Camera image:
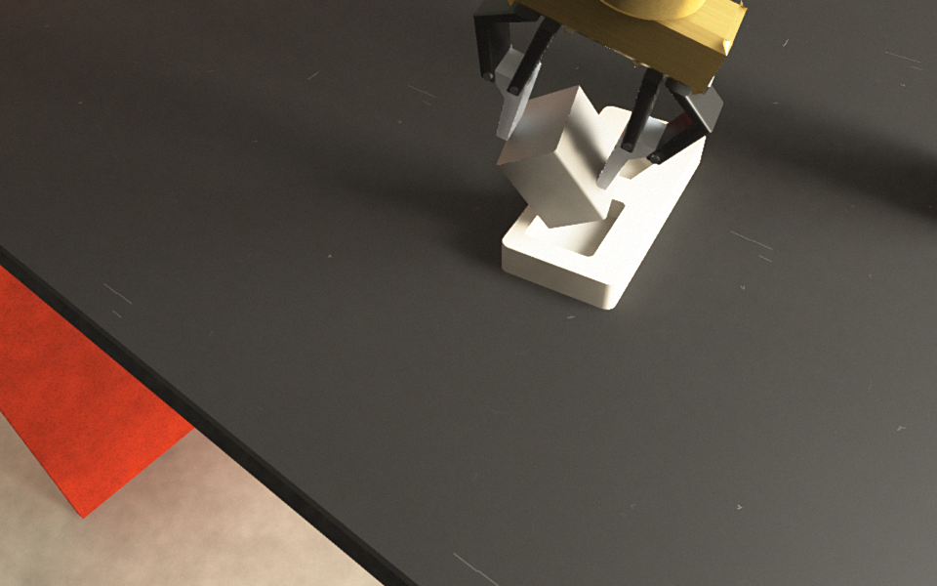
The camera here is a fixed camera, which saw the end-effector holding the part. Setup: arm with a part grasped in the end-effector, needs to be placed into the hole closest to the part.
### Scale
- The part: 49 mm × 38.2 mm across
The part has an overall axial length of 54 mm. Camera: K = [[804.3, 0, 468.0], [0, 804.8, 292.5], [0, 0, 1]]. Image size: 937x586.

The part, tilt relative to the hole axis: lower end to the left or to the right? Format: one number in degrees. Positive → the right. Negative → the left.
33
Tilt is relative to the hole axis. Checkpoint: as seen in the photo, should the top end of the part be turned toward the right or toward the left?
right
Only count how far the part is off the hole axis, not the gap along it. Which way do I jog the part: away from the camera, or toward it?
toward
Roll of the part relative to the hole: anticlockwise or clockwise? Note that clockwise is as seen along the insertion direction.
anticlockwise
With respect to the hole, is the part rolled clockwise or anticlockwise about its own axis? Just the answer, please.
anticlockwise
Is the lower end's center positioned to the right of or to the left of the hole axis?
right
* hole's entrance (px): (576, 218)
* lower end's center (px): (586, 191)
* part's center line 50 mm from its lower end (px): (541, 130)
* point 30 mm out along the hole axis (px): (580, 177)
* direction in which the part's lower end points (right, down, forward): [0.56, 0.58, 0.59]
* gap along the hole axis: 16 mm
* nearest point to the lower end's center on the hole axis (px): (578, 197)
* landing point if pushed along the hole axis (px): (583, 212)
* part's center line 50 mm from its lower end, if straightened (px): (595, 117)
